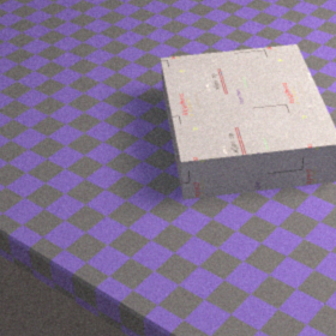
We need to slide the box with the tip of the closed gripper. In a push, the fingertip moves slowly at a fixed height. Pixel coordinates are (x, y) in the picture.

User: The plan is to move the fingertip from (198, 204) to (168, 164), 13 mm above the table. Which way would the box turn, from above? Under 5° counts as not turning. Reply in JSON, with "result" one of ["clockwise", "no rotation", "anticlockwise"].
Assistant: {"result": "clockwise"}
